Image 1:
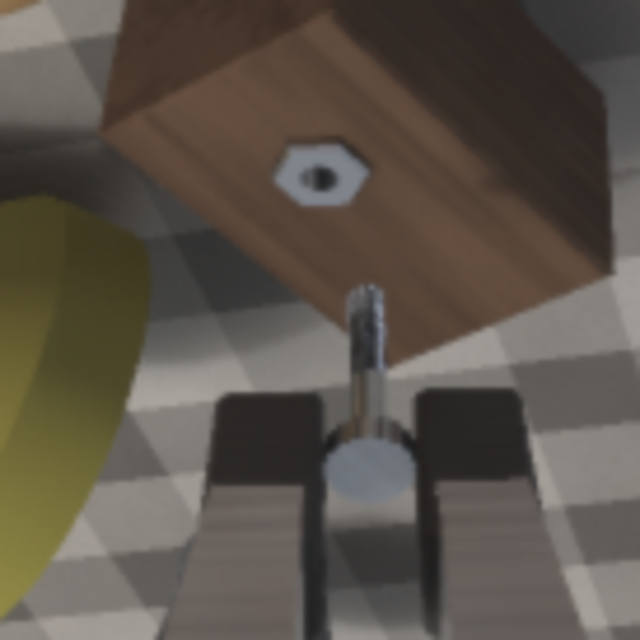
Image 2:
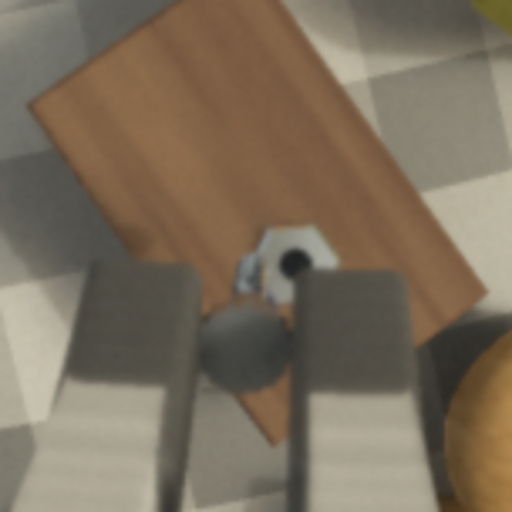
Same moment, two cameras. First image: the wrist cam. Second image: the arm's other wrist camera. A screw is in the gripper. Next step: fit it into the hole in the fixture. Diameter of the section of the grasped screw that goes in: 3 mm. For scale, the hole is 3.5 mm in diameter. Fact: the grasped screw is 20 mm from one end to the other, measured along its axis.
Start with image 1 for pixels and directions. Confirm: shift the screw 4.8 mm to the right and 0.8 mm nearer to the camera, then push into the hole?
No. That move goes the wrong way. Tilt the screw's tail end 3 degrees to the left and 11 degrees further from the camera, pivoting on its tip. Move the screw 4.8 mm to the left and 0.8 mm nearer to the camera. Then guide it straight in.
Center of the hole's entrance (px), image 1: (320, 179)
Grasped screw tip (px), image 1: (366, 296)
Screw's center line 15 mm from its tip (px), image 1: (368, 424)
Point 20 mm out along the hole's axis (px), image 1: (303, 365)
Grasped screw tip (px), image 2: (253, 268)
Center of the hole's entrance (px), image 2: (296, 265)
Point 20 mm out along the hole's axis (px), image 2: (313, 294)
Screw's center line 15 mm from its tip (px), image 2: (246, 327)
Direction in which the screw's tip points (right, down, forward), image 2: [0.01, -0.05, 1.00]
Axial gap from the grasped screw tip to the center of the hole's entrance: 12.0 mm
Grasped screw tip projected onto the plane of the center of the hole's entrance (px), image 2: (248, 253)
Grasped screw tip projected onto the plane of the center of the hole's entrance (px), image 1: (372, 188)
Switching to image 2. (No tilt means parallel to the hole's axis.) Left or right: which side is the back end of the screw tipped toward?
Left
